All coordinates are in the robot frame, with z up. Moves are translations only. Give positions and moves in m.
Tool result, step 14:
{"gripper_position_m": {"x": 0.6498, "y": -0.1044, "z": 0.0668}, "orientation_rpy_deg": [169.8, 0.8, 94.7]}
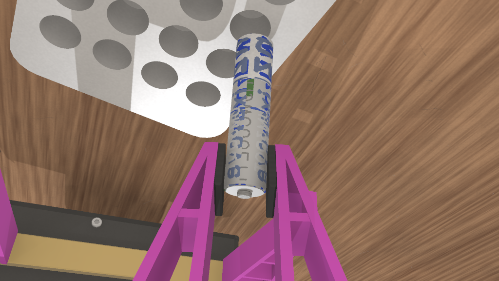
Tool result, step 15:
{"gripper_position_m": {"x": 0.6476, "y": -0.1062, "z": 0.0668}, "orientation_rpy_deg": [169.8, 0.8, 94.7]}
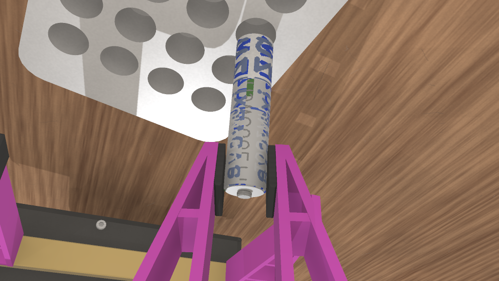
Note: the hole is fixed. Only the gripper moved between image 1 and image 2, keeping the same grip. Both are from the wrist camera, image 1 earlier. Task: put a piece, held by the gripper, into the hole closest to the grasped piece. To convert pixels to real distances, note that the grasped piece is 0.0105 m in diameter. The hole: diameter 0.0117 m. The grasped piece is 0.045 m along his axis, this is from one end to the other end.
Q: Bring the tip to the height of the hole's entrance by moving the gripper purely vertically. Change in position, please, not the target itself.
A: {"x": 0.0000, "y": 0.0000, "z": -0.0026}
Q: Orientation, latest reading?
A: [169.8, 0.8, 94.7]
